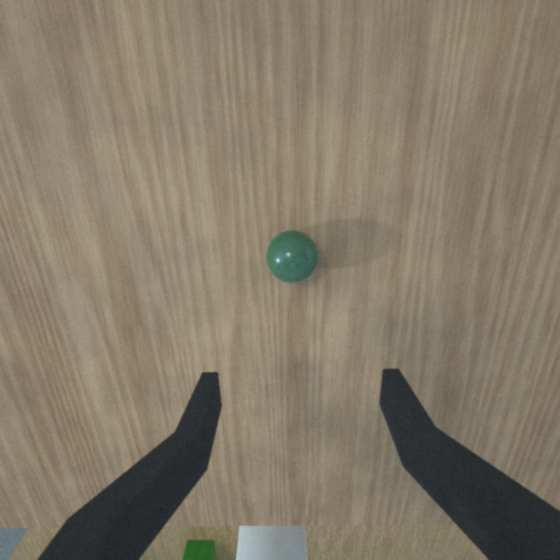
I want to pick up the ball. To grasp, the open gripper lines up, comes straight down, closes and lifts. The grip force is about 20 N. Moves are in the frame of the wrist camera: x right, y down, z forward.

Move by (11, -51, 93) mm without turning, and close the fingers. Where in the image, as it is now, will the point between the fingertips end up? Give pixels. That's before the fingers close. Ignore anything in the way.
(308, 260)

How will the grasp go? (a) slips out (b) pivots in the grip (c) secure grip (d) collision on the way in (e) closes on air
c

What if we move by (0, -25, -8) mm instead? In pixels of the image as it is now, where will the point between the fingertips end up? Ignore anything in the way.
(301, 319)
